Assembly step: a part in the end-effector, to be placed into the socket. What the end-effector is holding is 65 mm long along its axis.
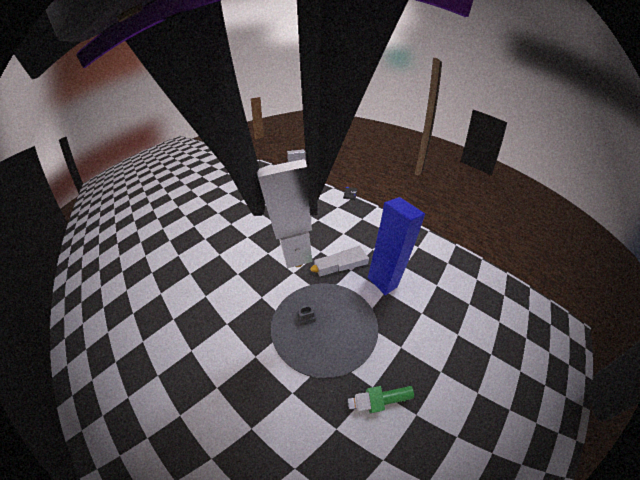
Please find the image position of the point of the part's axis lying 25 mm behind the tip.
[293, 235]

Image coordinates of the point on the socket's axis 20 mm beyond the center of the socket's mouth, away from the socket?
[304, 297]

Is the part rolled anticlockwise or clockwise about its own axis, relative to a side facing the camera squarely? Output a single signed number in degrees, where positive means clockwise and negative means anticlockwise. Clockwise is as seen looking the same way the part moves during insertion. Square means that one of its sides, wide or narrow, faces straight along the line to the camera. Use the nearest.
-7

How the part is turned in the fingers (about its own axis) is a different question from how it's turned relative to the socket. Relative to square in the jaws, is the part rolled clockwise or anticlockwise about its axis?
Anticlockwise

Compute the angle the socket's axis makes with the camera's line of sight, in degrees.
31

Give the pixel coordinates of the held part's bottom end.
[298, 266]

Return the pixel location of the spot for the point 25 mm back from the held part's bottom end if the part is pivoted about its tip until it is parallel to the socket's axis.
[296, 235]

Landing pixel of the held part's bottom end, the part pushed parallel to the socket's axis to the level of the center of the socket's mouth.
[304, 318]

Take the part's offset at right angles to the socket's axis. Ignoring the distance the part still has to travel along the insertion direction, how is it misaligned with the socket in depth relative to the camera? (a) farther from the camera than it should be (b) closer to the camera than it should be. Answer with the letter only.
b

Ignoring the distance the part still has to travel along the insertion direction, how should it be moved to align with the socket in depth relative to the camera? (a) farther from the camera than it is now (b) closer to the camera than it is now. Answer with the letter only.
a

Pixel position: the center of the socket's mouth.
[305, 310]

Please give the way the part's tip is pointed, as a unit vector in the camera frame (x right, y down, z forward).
[0.06, 0.75, 0.66]

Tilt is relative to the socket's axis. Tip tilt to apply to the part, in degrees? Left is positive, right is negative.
+3°

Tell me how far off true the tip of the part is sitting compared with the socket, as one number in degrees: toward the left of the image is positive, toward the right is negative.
-3°
